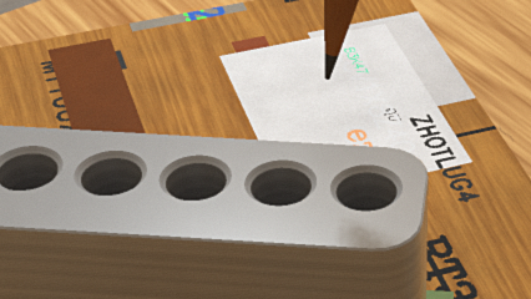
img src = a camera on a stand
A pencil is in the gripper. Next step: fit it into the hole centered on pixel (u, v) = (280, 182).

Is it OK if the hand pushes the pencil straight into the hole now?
No. Tilt the pencil's back end 12 degrees left and 11 degrees toward the camera, pivoting on its lower end. Shift the pencil 11.7 mm left and 3.5 mm toward the camera. Then guide it straight in.
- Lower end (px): (327, 78)
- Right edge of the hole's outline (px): (311, 180)
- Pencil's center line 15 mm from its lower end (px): (338, 11)
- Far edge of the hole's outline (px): (279, 163)
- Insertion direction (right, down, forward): [-0.01, 0.69, 0.72]
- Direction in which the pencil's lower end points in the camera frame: [-0.20, 0.81, 0.55]
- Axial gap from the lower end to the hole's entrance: 24.6 mm
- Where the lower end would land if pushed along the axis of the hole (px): (332, 169)
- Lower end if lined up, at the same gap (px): (272, 91)
